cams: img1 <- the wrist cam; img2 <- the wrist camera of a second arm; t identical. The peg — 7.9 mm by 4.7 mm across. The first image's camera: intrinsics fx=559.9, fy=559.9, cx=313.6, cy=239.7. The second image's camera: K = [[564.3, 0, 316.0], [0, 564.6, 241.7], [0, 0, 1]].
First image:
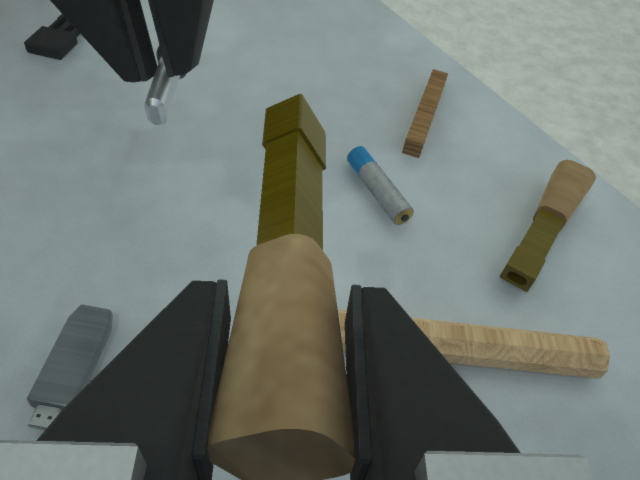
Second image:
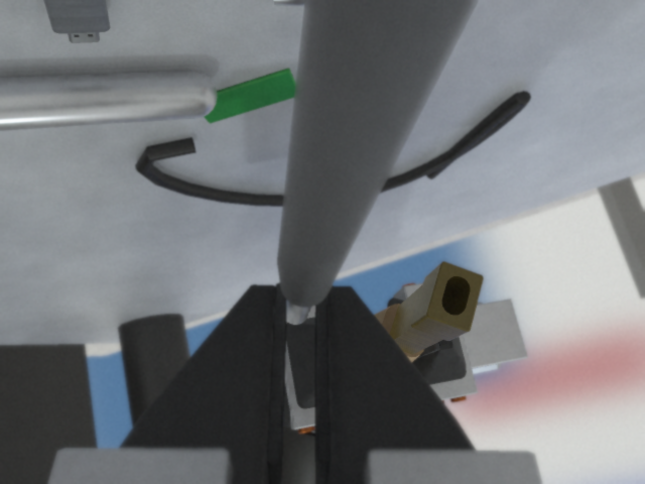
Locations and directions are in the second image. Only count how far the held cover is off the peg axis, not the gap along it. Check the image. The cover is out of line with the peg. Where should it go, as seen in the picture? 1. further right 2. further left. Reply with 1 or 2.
2
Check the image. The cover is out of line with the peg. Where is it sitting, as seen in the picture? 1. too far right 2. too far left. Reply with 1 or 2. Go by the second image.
1
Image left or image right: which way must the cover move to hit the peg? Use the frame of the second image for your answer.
Image left
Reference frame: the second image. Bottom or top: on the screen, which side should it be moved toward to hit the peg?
bottom
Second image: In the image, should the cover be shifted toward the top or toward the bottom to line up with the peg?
Toward the bottom
